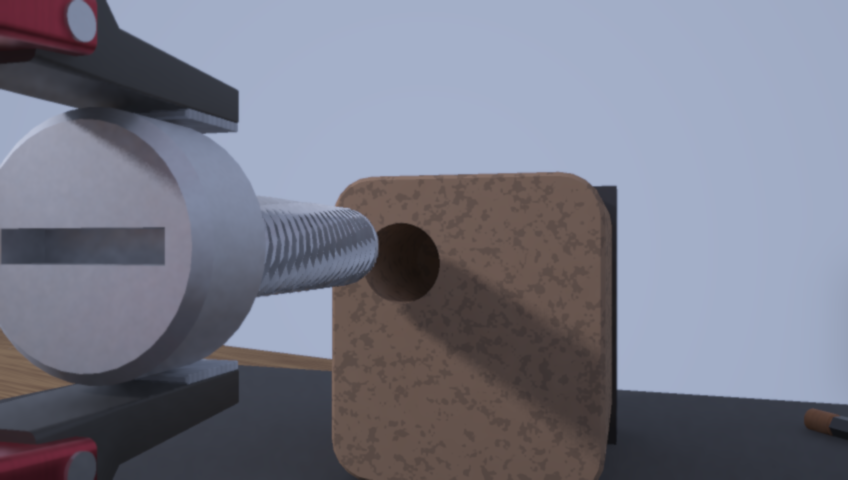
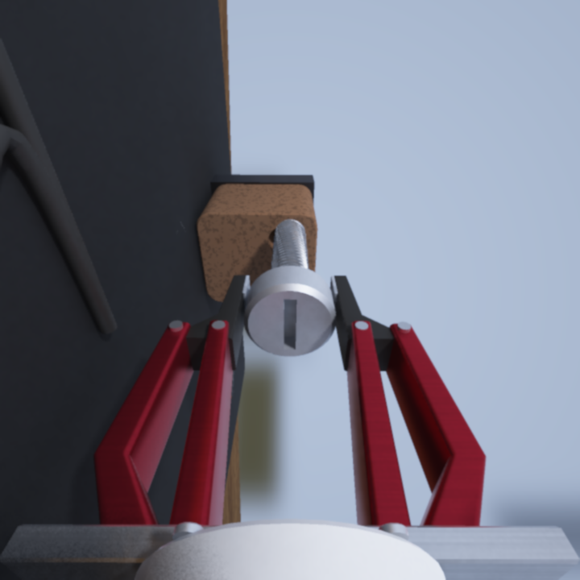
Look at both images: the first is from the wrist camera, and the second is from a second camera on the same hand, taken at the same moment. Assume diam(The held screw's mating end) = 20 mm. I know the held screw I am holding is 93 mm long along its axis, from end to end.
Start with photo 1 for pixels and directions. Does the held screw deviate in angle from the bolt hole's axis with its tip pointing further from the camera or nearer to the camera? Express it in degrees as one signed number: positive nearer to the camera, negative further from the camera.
1
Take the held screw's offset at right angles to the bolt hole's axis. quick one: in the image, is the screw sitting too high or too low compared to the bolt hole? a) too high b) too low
a
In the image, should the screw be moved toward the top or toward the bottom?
Bottom
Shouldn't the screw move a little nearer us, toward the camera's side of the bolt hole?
Yes
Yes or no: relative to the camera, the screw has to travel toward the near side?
Yes
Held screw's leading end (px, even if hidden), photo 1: (343, 246)
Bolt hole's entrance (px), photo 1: (400, 263)
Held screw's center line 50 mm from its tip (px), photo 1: (244, 246)
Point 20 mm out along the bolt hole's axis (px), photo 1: (376, 264)
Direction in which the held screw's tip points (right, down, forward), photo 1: [0.27, 0.00, 0.96]
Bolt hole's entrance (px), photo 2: (283, 241)
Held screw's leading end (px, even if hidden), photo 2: (290, 233)
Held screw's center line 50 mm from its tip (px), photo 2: (290, 272)
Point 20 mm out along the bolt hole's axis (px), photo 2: (283, 254)
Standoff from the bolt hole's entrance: 12.6 mm
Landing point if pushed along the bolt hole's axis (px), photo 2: (289, 225)
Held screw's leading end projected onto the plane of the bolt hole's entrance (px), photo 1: (360, 246)
